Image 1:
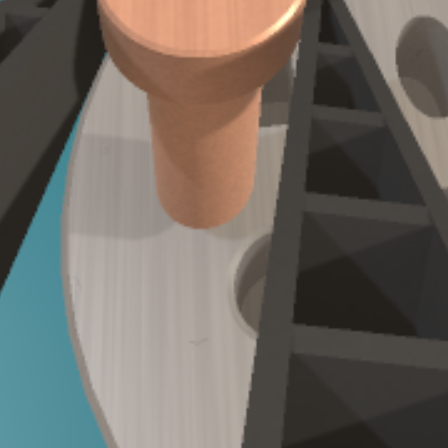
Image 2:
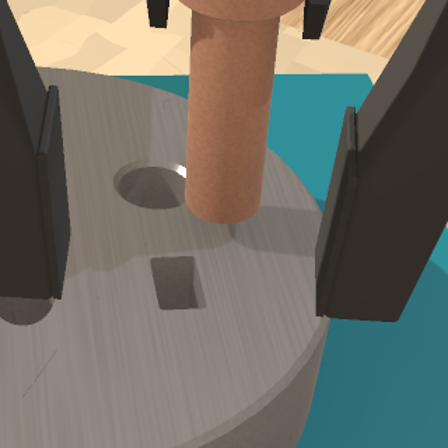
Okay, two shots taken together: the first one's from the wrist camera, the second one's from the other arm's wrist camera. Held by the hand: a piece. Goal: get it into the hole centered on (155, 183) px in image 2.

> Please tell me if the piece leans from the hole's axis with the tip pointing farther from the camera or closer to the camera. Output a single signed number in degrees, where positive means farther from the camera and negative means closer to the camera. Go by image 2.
6

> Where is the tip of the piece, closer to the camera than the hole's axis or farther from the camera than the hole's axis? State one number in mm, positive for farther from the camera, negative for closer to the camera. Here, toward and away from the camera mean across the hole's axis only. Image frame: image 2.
-11.2

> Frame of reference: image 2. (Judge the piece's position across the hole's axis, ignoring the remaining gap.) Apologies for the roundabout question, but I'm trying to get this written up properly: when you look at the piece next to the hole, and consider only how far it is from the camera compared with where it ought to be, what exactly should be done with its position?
Move it farther from the camera

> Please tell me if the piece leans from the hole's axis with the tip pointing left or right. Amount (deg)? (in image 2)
right, 2°

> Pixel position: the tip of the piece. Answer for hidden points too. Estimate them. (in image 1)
(205, 178)

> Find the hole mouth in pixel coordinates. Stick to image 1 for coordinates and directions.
(284, 281)

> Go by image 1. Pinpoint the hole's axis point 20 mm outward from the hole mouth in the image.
(286, 244)

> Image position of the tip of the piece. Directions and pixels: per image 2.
(222, 198)

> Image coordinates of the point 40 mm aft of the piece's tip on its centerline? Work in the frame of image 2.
(236, 9)

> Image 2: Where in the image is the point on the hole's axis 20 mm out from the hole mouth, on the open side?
(161, 95)

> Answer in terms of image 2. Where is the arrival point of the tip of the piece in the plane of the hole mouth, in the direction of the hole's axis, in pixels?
(219, 224)

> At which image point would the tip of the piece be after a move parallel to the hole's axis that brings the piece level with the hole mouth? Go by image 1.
(207, 192)
